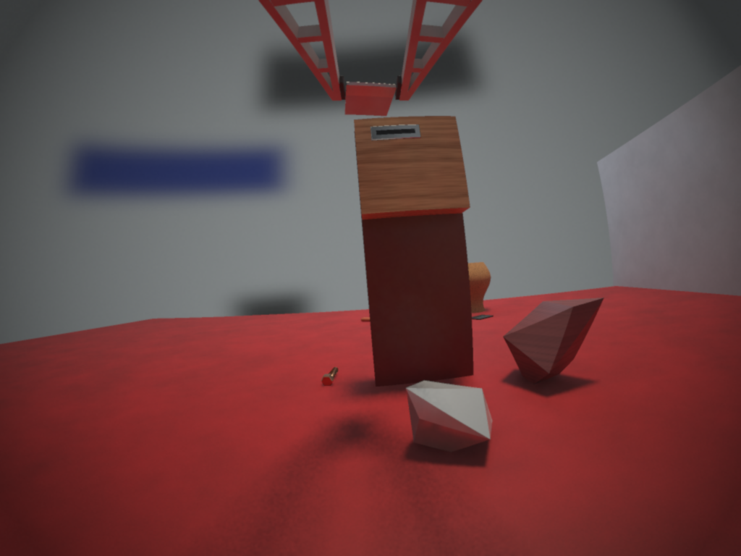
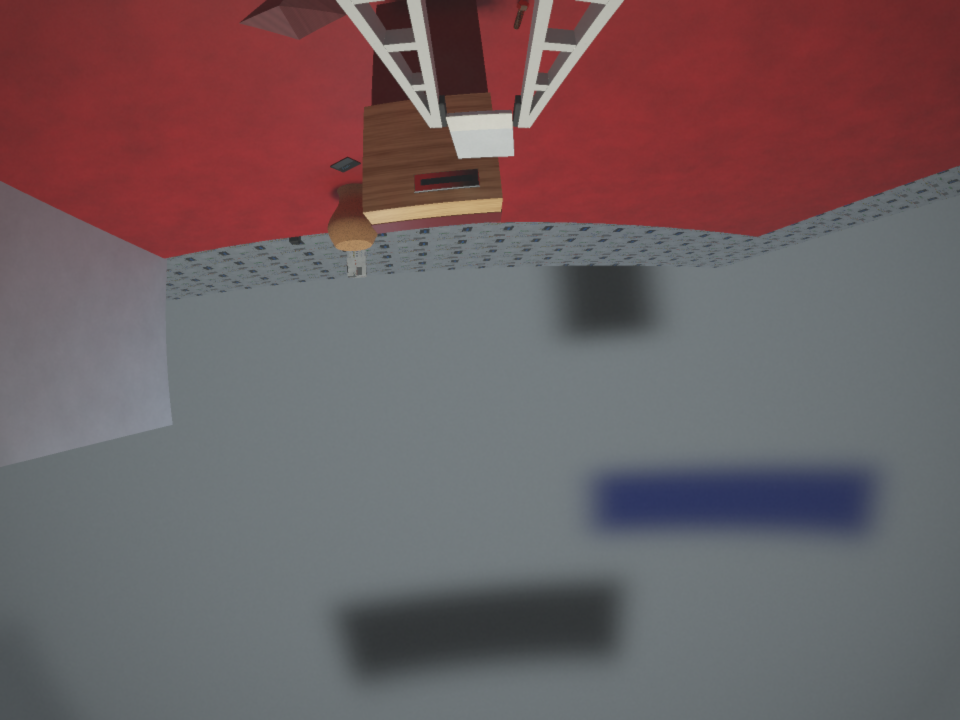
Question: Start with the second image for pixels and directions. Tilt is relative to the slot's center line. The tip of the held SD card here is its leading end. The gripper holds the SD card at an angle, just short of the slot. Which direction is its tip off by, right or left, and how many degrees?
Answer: Right, 6 degrees
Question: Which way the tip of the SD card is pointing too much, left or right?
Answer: It points too much to the right.
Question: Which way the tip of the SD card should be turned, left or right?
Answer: It should be turned to the left.
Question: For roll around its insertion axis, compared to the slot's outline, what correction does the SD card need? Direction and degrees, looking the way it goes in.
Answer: Counterclockwise 5°
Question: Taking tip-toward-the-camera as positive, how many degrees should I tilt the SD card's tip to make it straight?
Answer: -2 degrees
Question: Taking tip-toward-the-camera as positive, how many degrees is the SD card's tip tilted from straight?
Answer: 2 degrees
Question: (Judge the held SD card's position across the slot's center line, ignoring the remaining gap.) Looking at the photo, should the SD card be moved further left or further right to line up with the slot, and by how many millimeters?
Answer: Further left, 19 mm
